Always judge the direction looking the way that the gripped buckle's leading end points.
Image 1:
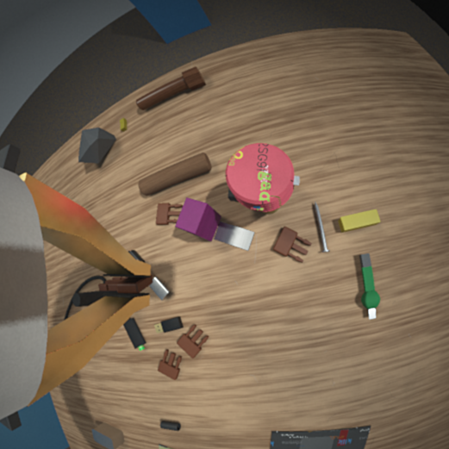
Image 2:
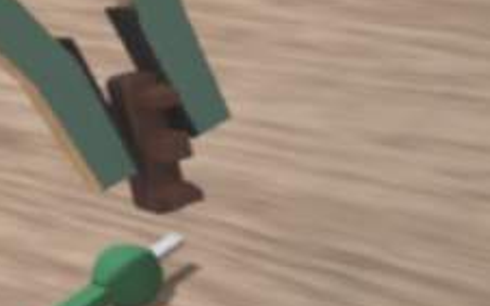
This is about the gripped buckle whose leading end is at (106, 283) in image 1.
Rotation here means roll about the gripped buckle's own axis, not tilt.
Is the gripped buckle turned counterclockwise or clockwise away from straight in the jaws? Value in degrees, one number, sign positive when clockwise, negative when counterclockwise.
-15
